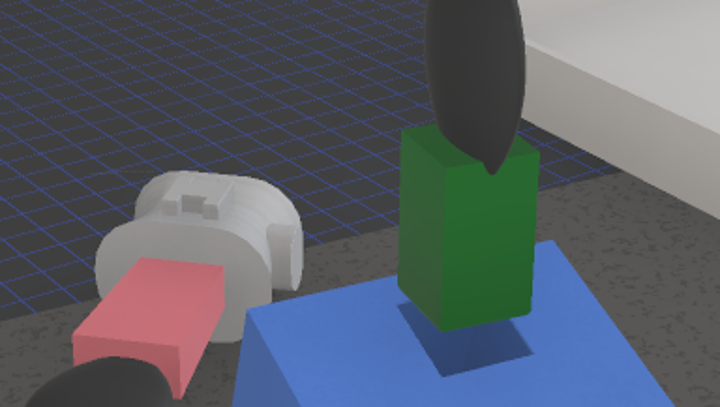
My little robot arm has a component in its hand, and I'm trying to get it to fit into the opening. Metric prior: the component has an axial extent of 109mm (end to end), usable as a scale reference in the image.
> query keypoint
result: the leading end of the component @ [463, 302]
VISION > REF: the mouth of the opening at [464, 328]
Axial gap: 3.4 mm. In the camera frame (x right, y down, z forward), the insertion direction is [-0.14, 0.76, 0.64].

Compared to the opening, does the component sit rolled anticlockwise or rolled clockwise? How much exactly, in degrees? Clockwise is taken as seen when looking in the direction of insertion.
3° clockwise

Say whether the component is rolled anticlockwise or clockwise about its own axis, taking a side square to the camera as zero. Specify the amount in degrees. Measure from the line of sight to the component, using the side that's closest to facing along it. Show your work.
Across its tip, its midline runs from [420, 311] to [505, 294]
Square to the camera, that would run from [416, 300] to [510, 304]
So it's rolled about 28° anticlockwise
So: 28° anticlockwise

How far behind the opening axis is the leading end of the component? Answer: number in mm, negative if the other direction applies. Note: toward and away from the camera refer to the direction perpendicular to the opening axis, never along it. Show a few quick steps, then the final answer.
Tip at [463, 302], opening at [464, 328]
Gap along the axis ≈ 3.4 mm
Pushed straight in, it lands at [459, 319]
Its miss has a component of 7.3 px away from the viewer
Scale that way ≈ 5.03 px/mm
Offset = 7.3 / 5.03 = 1.5 mm
So: 1.5

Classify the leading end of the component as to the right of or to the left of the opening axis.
left

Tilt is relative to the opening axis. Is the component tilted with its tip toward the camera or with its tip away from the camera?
It's tilted 15° with its tip toward the camera.

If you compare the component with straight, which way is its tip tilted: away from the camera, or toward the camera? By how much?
Toward the camera, 15 degrees

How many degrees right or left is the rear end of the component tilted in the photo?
11° left.

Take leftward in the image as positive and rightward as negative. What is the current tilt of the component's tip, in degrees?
-11°
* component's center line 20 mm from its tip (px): [468, 170]
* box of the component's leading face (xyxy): [400, 274, 527, 332]
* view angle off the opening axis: 46°
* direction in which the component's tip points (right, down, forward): [-0.01, 0.92, 0.40]
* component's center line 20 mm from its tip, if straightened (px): [490, 195]
